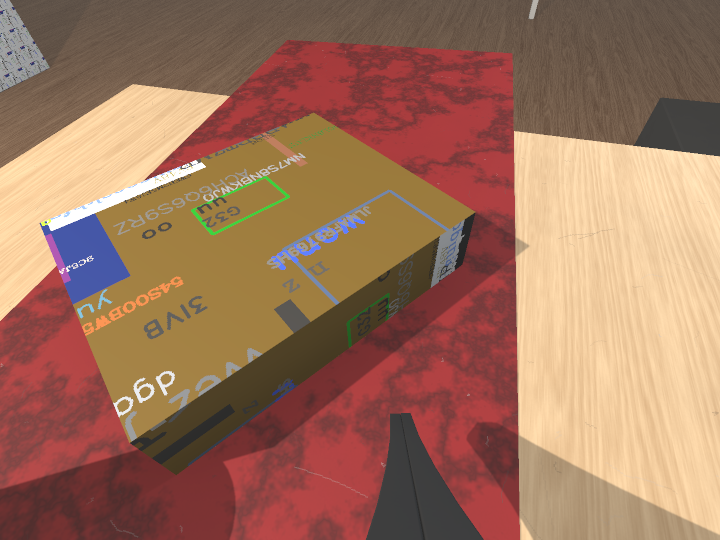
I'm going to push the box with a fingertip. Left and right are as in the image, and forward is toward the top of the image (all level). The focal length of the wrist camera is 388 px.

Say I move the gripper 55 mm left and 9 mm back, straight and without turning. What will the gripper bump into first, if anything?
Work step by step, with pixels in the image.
Path of the gripper's tip: [400, 421] to [234, 451]
Height above the table: 35 mm to 35 mm
Nothing is in the way.
Answer: Nothing
